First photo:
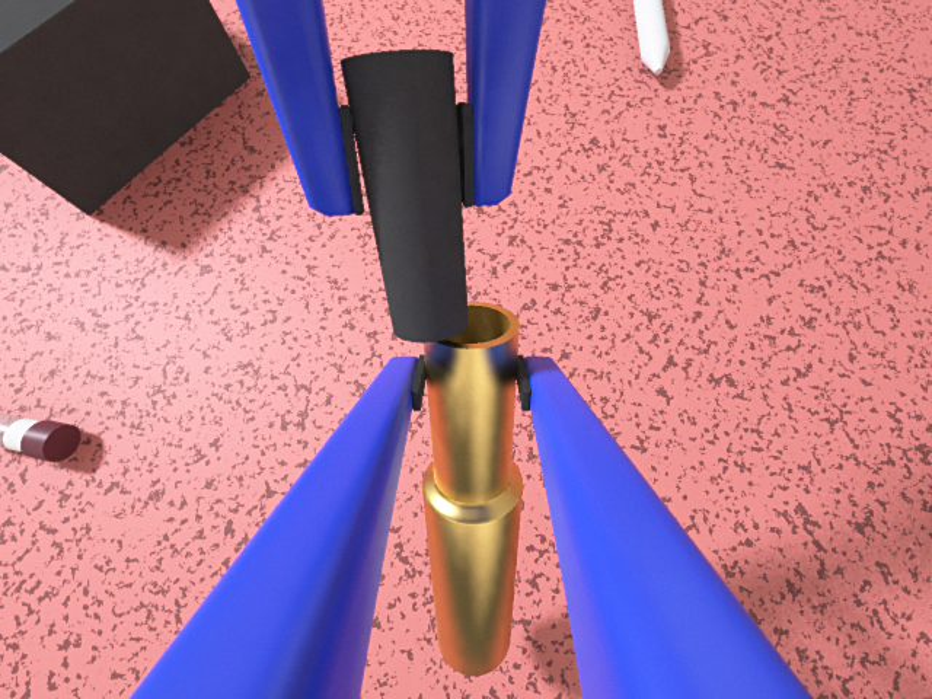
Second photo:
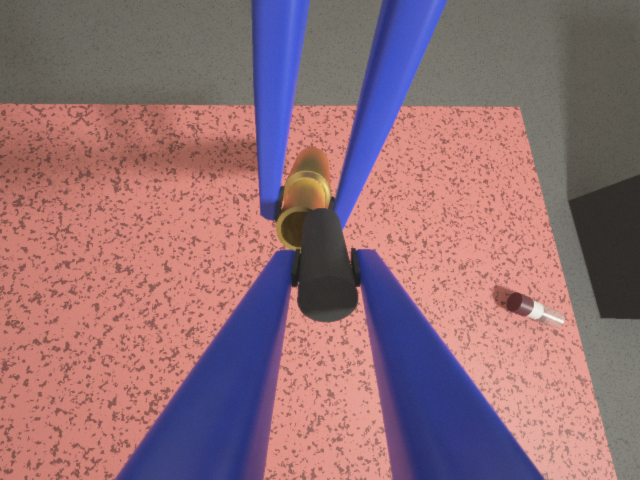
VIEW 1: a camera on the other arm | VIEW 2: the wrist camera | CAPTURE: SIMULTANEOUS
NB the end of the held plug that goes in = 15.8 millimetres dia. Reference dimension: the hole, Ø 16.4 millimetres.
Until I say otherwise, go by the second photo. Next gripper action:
Swing the held plug's tail end 3° left and 5° closer to the camera, pivoting on its tip. Shift the held plug 8.3 mm left and 4.3 mm farther from the camera. Then push it straight in.
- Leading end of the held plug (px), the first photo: (431, 325)
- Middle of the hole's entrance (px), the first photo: (470, 323)
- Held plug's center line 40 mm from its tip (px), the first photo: (401, 89)
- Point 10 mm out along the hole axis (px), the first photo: (470, 278)
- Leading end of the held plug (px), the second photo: (321, 224)
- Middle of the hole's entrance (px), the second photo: (300, 230)
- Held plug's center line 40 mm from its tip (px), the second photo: (327, 291)
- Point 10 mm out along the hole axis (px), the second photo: (298, 240)
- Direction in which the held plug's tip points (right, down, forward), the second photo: [-0.04, -0.51, 0.86]
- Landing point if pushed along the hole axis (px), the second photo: (321, 222)
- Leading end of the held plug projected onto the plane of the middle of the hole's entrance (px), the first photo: (431, 335)
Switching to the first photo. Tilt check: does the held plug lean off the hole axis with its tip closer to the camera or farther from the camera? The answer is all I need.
Closer
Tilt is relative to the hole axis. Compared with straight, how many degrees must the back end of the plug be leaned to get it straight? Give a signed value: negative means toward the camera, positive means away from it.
-5°
